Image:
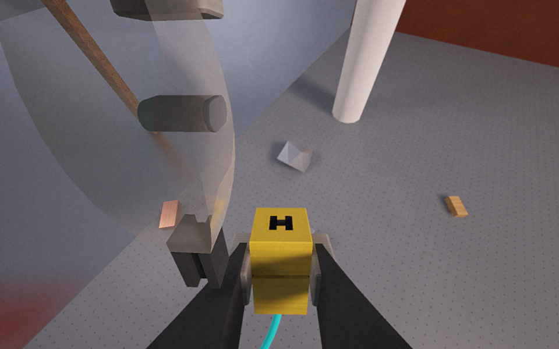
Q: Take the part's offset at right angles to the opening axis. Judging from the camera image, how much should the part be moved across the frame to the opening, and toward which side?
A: 25.8 mm toward the right

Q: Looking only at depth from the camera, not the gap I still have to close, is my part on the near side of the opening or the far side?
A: It's on the near side.

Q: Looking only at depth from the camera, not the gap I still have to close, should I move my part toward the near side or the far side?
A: Toward the far side.

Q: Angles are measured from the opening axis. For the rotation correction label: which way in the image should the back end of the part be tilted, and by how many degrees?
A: Right, 2°

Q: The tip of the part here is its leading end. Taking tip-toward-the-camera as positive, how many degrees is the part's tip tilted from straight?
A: -9 degrees

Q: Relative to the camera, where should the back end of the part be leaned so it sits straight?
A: Away from the camera
